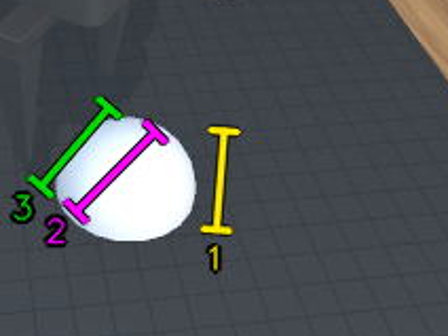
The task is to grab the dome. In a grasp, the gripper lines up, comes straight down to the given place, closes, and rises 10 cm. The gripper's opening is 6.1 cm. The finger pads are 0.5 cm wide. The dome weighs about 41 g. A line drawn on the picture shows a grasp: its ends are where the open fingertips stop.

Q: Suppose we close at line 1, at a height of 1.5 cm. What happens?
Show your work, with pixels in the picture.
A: Open fingertips: (216, 229) and (224, 131)
Way in: clear.
Between the pads: nothing. They close 1.0 cm to the side of it.
Answer: The fingers miss it, and close on air.
